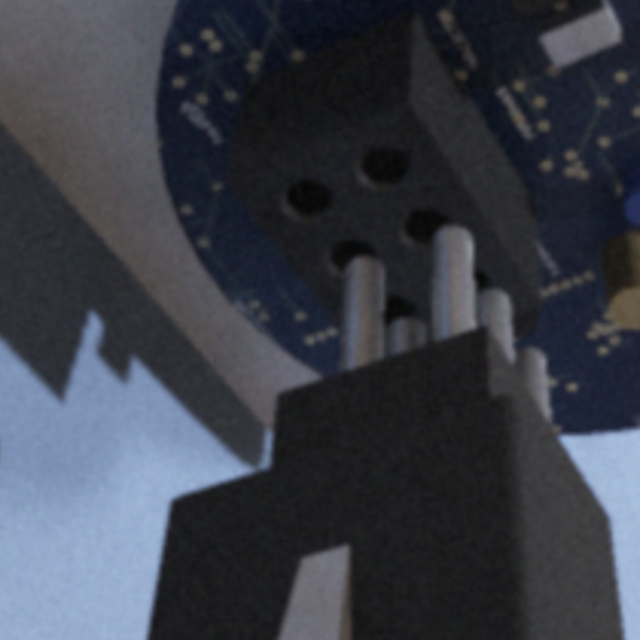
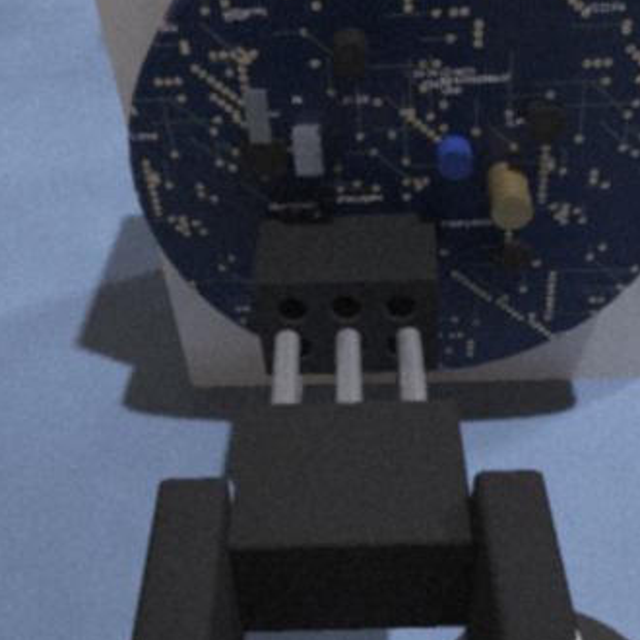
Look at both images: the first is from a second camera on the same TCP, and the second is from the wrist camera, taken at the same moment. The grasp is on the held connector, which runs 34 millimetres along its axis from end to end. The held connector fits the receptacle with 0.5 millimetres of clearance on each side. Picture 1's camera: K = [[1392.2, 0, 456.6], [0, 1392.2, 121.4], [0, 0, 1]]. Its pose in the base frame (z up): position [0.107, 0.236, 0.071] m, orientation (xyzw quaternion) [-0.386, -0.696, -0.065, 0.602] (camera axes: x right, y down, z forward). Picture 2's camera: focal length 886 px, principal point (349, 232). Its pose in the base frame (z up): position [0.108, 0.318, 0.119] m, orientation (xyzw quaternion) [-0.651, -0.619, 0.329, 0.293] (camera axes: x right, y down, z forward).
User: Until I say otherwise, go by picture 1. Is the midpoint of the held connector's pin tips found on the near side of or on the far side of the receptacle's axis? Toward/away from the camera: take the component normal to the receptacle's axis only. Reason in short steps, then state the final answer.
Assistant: Picture 1: leading end at (448, 316), receptacle at (388, 245)
Picture 2: leading end at (348, 358), receptacle at (347, 329)
Let g be the gap along the axis, d the offset away from picture 1's camera, and s the offset to the right in picture 1
s ≈ 5.6 mm
In picture 1 it looks 5.8 mm out along the axis: 0.65 g + 0.76 d - 0.02 s = 5.8
In picture 2 it looks 0.2 mm across the axis (right is positive): 0.91 d + 0.41 s = 0.2
Solving: g = 11.8 mm, d = -2.3 mm
Answer: near side
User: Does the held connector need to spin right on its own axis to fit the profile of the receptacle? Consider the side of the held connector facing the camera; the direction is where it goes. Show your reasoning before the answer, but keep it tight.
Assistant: Across its leading end, its midline runs from (395, 334) to (502, 298)
Matched to the receptacle, that would run from (397, 336) to (501, 296)
So it's rolled about 3° right
Answer: no
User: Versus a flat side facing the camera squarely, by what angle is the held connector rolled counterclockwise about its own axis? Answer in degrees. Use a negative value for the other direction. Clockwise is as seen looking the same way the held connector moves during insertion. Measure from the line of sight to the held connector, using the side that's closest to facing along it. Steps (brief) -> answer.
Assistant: Across its leading end, its midline runs from (395, 334) to (502, 298)
Square to the camera, that would run from (389, 317) to (507, 315)
So it's rolled about 24° counterclockwise
Answer: 24
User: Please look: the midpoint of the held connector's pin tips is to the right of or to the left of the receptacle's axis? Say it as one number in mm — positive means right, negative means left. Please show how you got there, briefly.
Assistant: Leading end at (448, 316), receptacle at (388, 245)
Gap along the axis ≈ 11.8 mm
Pushed straight in, it lands at (449, 229)
Its miss has a component of 59.9 px right
Scale that way ≈ 10.69 px/mm
Offset = 59.9 / 10.69 = 5.6 mm
Answer: 5.6
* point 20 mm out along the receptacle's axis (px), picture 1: (379, 403)
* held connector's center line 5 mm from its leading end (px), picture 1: (449, 360)
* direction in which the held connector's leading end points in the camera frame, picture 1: [-0.02, -0.62, 0.79]
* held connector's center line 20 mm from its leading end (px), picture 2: (351, 482)
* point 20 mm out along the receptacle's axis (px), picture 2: (342, 435)
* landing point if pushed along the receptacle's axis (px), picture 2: (351, 300)
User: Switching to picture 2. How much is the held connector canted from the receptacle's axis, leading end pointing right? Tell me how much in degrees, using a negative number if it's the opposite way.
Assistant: -3
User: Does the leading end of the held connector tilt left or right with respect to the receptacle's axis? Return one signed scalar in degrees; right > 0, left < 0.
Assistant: -3
